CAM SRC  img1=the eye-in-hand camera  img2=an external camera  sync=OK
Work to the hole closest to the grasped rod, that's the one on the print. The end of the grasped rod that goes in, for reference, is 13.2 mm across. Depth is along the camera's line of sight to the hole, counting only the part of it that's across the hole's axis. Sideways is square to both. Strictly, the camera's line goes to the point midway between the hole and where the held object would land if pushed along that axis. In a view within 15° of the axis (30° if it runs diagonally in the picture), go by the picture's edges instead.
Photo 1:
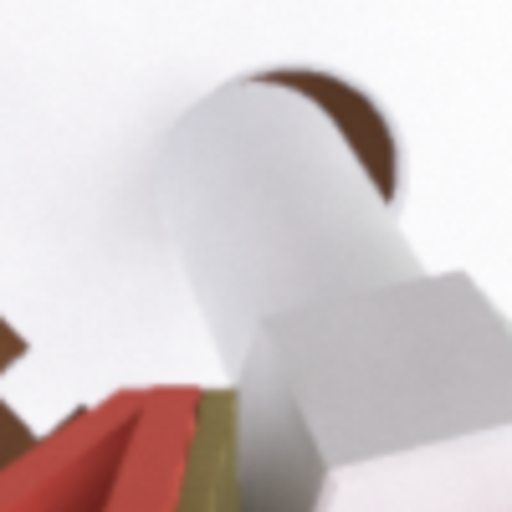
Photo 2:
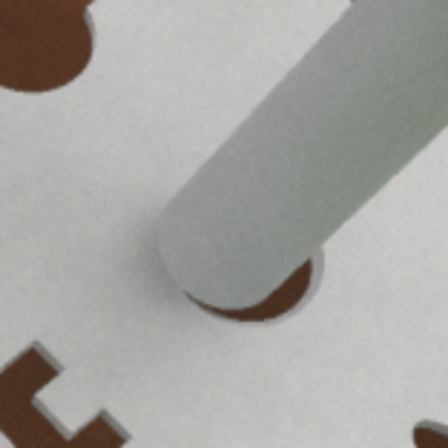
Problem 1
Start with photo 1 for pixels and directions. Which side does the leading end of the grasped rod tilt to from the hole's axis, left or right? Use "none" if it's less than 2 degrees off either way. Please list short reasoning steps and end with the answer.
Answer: Leading end at (252, 177)
50 mm back along its center line: (374, 415)
If it were straight, that would be at (198, 410)
The difference has a component of 175.4 px right
At about 18.77 px/mm, that's 175.4 / 18.77 = 9.3 mm
Its rear end leans asin(9.3 / 50) = 11° that way, so its leading end points left
Answer: left

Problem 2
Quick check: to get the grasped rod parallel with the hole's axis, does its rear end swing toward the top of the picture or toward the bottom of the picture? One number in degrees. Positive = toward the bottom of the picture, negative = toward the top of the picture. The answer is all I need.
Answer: -1

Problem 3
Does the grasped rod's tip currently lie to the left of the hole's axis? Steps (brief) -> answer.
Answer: Leading end at (252, 177), hole at (295, 171)
Gap along the axis ≈ 1.4 mm
Pushed straight in, it lands at (253, 172)
Its miss has a component of 42.0 px left
Scale that way ≈ 14.68 px/mm
Offset = 42.0 / 14.68 = 2.9 mm
Answer: yes
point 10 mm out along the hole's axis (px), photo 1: (288, 209)
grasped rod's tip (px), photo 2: (220, 246)
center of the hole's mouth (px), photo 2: (246, 252)
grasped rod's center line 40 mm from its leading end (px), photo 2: (409, 55)
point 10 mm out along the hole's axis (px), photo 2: (270, 207)
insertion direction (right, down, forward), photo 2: [-0.30, 0.43, 0.85]
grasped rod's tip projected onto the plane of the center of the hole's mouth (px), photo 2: (217, 252)
